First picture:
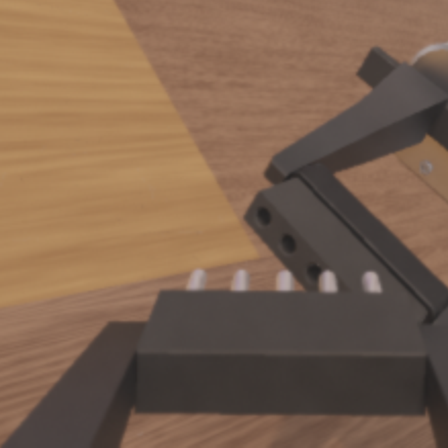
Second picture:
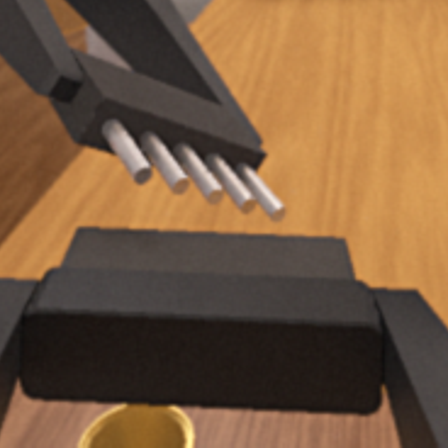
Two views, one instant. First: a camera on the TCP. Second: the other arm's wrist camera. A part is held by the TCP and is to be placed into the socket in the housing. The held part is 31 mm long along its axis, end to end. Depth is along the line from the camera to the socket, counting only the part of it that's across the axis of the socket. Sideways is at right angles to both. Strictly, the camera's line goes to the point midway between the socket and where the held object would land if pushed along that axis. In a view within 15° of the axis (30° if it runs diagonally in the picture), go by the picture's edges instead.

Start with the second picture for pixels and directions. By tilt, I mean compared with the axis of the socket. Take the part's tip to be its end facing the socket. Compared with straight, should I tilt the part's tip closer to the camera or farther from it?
Closer to the camera.
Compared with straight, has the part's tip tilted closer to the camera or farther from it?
Farther from the camera.
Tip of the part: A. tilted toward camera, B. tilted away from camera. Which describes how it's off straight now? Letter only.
B
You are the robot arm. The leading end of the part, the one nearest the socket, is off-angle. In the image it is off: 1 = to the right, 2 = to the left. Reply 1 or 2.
1
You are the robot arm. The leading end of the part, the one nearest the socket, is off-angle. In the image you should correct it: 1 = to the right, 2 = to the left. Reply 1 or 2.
2
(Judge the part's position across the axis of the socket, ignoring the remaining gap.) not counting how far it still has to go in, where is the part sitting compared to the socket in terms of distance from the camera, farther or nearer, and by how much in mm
nearer, 4 mm
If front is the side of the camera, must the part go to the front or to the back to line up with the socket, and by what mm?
To the back, 4 mm.
